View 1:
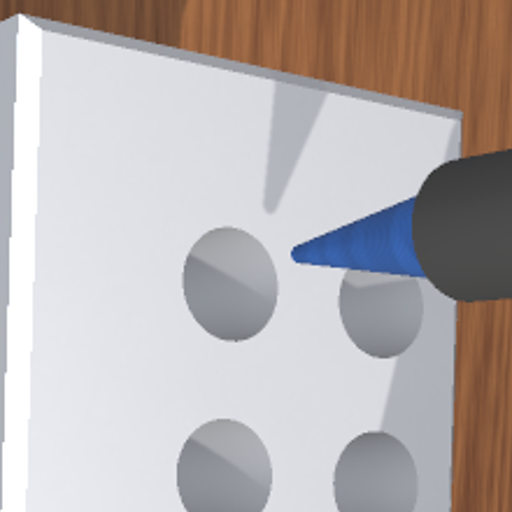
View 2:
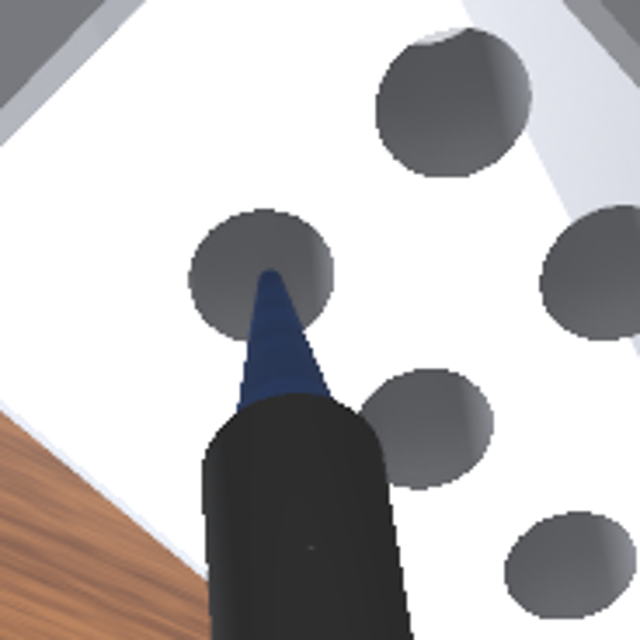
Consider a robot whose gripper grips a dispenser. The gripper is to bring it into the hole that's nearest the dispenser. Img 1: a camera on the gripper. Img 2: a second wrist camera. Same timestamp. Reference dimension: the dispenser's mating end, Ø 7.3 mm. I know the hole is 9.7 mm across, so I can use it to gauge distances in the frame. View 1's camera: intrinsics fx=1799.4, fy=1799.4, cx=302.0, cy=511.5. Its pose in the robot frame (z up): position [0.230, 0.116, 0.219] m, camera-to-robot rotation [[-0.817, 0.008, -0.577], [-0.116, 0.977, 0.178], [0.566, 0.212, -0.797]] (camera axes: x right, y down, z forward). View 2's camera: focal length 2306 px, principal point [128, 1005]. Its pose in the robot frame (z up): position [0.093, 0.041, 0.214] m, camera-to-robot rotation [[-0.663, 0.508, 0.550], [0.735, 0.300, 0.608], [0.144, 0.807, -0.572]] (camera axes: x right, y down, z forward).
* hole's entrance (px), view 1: [231, 284]
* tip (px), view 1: [298, 254]
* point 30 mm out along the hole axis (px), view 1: [463, 241]
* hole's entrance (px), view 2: [261, 278]
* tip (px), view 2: [270, 280]
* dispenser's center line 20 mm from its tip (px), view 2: [291, 462]
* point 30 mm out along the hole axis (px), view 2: [278, 543]
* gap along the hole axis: 6.2 mm
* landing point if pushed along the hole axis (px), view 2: [266, 231]
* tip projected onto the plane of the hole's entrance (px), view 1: [256, 262]
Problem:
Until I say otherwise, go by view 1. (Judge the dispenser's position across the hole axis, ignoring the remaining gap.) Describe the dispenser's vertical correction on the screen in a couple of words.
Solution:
Move it down
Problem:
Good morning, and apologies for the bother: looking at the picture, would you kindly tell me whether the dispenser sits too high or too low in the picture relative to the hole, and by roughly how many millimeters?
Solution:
Too high, by 1.4 mm
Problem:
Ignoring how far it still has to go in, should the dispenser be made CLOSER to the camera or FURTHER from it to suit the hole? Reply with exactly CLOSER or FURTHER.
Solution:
CLOSER
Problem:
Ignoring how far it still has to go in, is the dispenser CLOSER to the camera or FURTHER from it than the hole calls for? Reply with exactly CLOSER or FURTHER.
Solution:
FURTHER
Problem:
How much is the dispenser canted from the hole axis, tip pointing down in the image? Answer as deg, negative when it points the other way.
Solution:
-2
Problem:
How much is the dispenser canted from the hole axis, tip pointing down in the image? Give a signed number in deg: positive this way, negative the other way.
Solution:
-2
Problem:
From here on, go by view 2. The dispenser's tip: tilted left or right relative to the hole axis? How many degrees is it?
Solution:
1° left
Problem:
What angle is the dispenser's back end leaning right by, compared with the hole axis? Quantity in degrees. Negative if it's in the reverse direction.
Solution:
1
